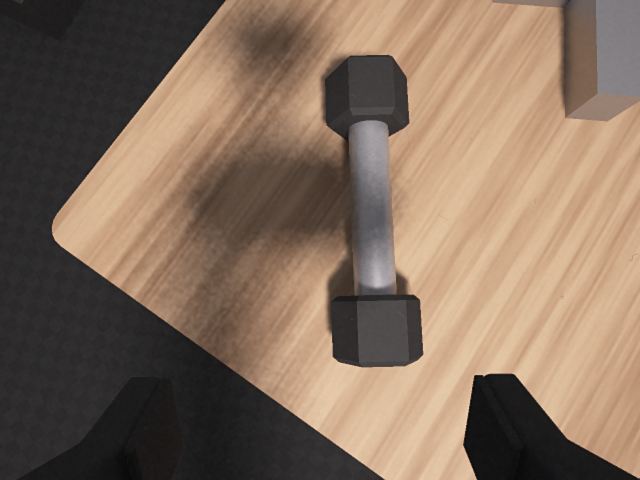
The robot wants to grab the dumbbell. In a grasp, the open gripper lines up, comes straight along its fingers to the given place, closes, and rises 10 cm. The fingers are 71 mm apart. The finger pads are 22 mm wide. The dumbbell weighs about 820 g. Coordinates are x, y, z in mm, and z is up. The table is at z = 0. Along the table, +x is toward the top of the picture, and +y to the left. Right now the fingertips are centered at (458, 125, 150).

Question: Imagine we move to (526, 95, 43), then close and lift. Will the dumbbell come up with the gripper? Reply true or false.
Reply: false
